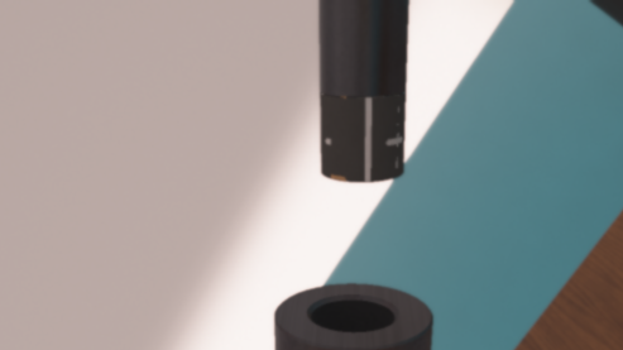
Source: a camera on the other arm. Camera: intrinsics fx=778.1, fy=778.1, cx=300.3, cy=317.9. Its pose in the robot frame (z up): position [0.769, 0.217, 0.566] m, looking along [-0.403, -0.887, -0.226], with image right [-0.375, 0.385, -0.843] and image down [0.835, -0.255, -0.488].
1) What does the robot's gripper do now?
Shift the held cell 1.2 mm left and 4.8 mm to the near side. Then guide it straight in.

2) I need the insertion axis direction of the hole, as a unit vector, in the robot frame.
[0.58, -0.60, -0.55]

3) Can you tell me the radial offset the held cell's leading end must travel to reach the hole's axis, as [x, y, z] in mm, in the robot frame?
[3.9, 2.7, 1.3]

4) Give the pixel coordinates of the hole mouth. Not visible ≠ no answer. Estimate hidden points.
[352, 312]

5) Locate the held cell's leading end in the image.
[362, 174]

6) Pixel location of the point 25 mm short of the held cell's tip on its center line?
[363, 17]

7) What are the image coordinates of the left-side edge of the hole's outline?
[311, 311]

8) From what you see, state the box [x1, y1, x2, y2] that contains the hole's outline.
[311, 296, 394, 330]

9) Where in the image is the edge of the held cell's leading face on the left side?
[320, 174]

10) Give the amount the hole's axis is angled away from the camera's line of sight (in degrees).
66°

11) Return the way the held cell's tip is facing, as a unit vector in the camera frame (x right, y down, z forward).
[0.02, 0.91, 0.41]

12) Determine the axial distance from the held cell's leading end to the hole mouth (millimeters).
23.8 mm

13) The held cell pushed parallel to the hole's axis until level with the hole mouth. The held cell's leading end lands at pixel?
[359, 301]

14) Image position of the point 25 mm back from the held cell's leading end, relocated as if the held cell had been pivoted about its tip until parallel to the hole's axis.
[365, 17]
